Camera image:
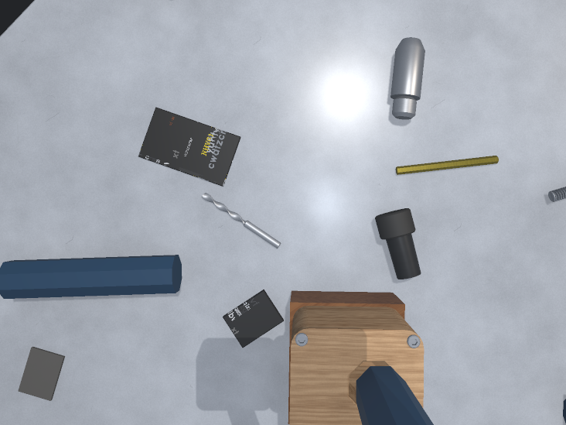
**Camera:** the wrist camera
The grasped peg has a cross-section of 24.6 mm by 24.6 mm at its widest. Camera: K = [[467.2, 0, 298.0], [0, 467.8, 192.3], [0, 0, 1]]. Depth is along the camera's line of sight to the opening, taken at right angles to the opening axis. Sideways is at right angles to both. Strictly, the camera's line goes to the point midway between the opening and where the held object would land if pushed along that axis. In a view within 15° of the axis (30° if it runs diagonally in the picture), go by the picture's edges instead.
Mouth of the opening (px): (373, 386)
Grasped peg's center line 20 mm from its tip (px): (386, 405)
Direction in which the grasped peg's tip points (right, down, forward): [0.04, 0.11, 0.99]
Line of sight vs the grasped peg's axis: 18°
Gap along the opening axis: 4 mm
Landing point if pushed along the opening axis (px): (379, 388)
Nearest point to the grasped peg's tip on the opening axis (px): (374, 390)

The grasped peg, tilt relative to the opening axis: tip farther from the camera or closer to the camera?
Farther

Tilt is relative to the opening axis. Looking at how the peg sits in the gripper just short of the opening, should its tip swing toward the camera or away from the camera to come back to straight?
Its tip should swing 5° toward the camera.

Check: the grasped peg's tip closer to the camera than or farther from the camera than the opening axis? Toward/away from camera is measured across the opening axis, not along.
Farther
